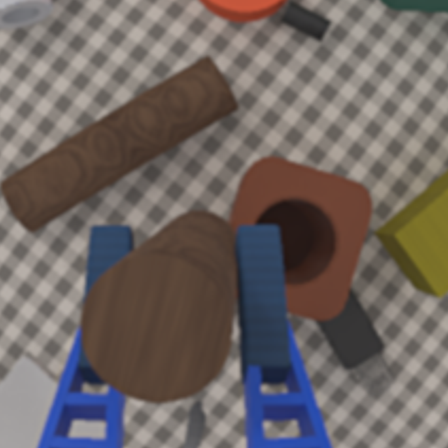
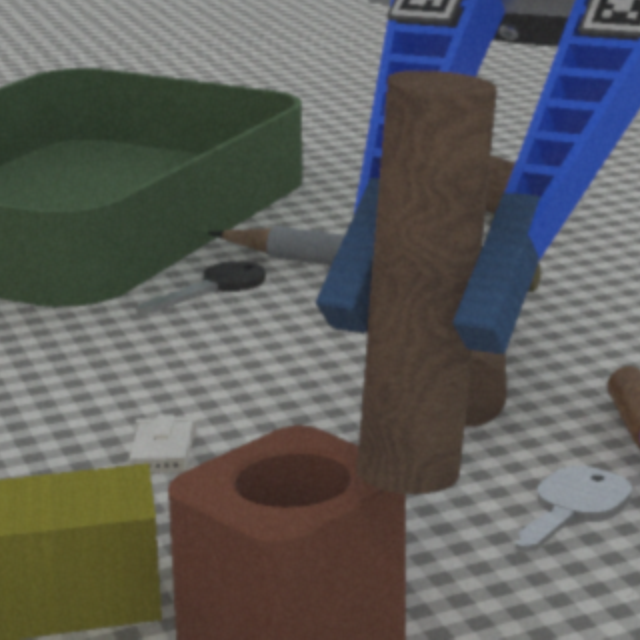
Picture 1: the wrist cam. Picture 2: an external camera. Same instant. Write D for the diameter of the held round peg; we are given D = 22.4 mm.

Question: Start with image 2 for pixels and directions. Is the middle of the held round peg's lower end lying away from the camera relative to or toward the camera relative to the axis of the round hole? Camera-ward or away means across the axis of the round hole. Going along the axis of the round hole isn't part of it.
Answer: Toward
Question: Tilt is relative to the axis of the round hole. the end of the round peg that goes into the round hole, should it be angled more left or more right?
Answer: right
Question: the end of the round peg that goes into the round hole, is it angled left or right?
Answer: left
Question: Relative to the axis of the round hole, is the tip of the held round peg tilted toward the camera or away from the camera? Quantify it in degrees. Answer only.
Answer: Toward, 3°
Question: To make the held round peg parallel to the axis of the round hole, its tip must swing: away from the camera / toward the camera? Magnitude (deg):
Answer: Away, 3°
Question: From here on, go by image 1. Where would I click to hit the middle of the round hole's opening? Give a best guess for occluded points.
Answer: (294, 242)
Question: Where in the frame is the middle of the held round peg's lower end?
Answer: (199, 249)
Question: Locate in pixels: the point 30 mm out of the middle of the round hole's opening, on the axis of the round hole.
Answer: (310, 247)
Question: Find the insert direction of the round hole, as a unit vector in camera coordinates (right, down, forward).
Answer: [0.05, -0.05, 1.00]
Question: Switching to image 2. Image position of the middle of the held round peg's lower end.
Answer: (408, 471)
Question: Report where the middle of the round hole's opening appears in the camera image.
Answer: (293, 476)
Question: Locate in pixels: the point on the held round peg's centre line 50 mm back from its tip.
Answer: (427, 251)
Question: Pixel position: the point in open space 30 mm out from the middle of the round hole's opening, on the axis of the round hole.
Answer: (289, 353)
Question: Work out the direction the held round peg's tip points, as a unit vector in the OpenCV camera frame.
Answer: [-0.10, 0.96, 0.26]
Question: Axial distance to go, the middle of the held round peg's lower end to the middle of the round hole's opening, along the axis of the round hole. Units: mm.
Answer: 7 mm
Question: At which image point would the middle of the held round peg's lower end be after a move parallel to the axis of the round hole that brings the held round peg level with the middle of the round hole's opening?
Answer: (408, 499)
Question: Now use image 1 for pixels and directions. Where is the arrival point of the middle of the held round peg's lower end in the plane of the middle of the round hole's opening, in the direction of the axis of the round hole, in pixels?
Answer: (199, 248)
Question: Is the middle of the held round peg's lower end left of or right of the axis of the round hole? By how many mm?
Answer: Left, 28 mm
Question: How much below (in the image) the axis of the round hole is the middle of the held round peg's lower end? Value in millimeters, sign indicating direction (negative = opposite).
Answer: 2
